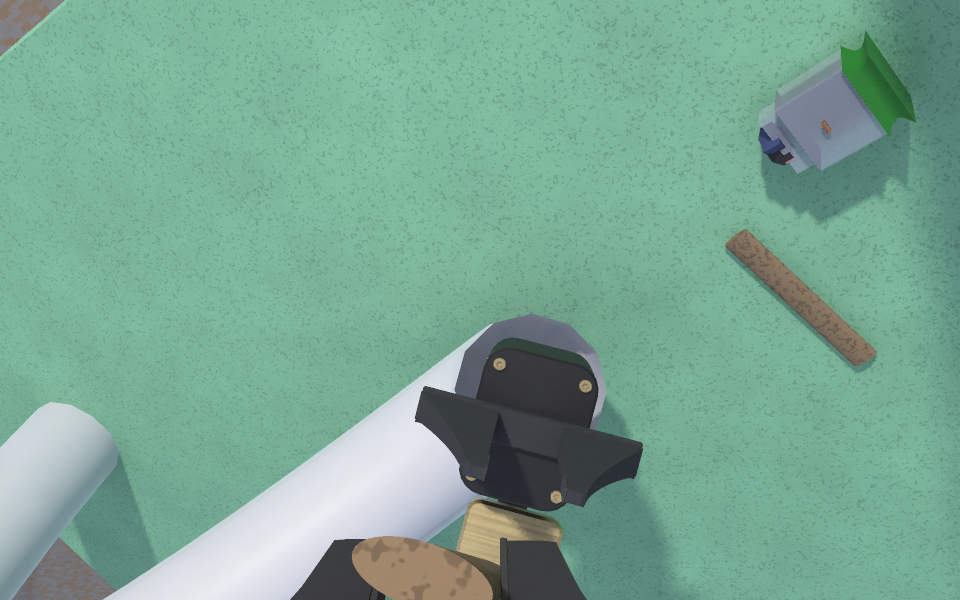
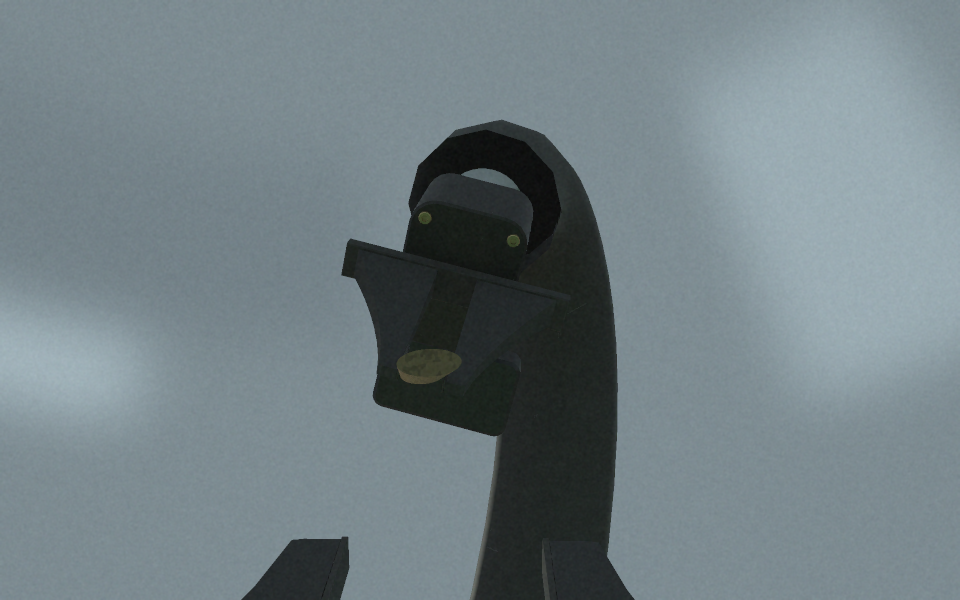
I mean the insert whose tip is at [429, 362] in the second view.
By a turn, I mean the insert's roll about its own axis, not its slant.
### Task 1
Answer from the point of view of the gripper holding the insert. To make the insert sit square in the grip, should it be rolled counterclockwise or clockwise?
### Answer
Counterclockwise
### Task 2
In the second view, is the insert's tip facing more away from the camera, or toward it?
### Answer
Toward
